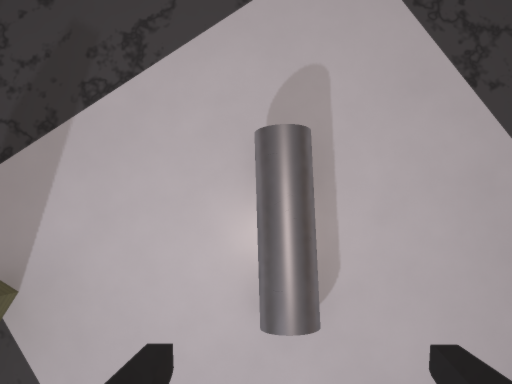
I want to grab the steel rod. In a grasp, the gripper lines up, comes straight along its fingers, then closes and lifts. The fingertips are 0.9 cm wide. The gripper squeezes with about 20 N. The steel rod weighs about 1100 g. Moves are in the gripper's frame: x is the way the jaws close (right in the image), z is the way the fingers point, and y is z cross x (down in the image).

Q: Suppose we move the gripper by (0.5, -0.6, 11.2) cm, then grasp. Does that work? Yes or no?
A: No

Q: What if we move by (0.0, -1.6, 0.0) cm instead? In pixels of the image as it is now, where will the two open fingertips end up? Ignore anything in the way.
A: (170, 303) and (433, 304)

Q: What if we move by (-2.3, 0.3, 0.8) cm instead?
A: (103, 349) and (337, 350)

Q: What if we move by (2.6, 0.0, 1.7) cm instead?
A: (264, 325) and (486, 325)

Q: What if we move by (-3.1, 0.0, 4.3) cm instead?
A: (122, 291) and (301, 292)
